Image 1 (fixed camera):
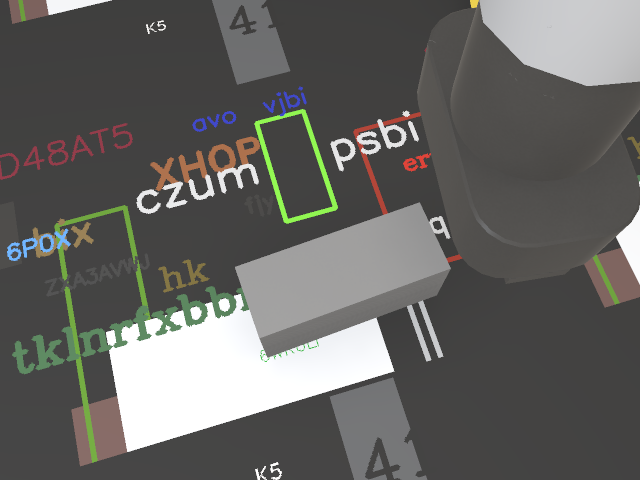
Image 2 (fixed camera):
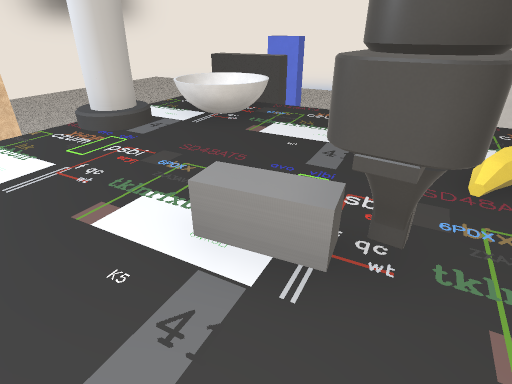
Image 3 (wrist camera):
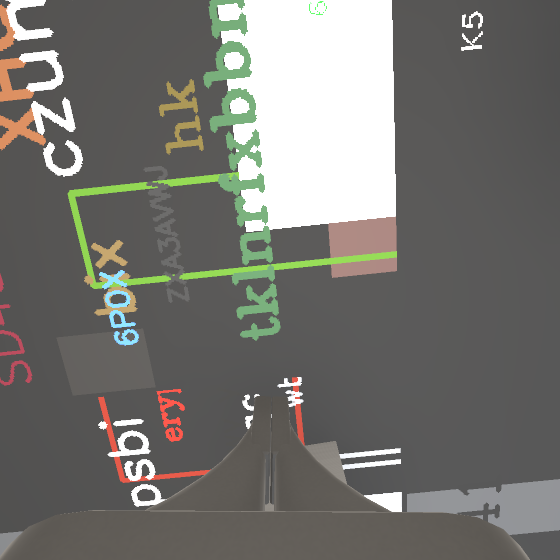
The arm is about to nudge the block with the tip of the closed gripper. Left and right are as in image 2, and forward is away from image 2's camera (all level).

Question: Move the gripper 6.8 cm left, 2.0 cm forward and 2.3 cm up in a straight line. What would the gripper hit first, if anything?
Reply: The block
